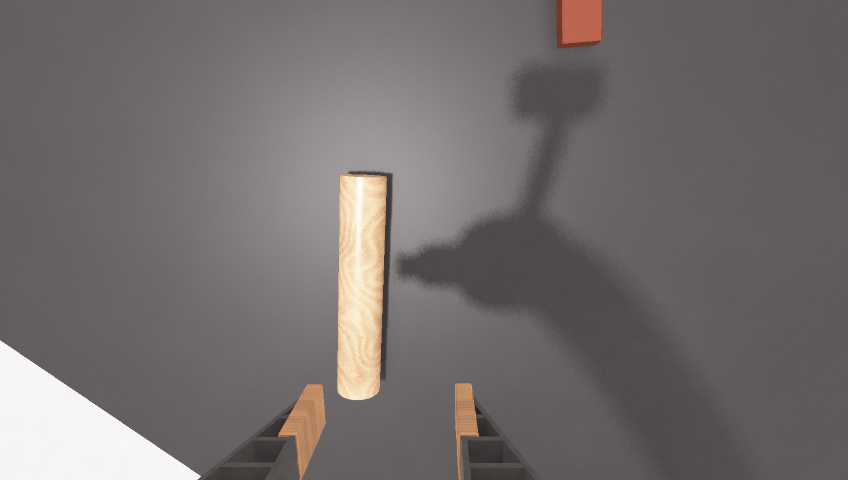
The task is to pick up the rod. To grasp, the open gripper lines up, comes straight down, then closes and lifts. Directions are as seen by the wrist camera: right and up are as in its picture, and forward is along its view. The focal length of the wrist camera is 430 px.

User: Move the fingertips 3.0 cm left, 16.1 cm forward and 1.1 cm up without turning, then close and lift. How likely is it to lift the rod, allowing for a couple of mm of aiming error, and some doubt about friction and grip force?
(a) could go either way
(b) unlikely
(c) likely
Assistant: a

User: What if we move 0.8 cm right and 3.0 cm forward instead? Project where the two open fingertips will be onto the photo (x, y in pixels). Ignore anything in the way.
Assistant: [358, 377] and [467, 376]

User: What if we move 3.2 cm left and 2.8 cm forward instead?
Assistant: [265, 379] and [375, 378]

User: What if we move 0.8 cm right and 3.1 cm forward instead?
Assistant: [358, 376] and [467, 376]

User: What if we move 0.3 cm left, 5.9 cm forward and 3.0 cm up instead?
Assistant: [346, 299] and [440, 298]

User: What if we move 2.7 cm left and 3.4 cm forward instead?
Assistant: [280, 374] and [386, 373]

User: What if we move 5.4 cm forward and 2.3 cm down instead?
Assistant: [350, 409] and [446, 409]

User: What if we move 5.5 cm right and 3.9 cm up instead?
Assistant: [478, 296] and [610, 294]
